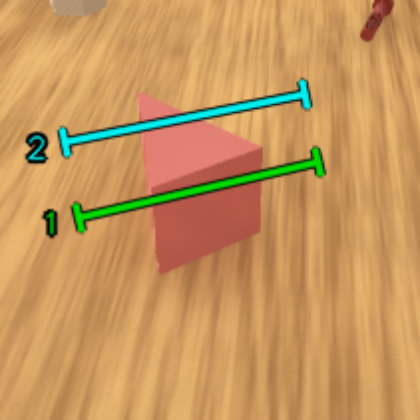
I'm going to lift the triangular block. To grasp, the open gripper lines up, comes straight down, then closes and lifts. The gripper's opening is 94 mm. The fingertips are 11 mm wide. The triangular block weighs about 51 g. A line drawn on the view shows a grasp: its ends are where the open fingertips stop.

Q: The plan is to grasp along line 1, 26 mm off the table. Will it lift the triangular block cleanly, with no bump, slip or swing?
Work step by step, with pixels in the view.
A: Open fingertips: (78, 217) and (317, 162)
Way in: clear.
The fingers overlap it by 16 mm from their tips.
Width at the pads: 42 mm
Once gripped, the pads press on it about 5° from head-on.
Weight: about 51 g
Center of mass: (184, 183), 14 mm horizontally from the middle of where it's gripped
The pads can hold that.
Answer: Yes
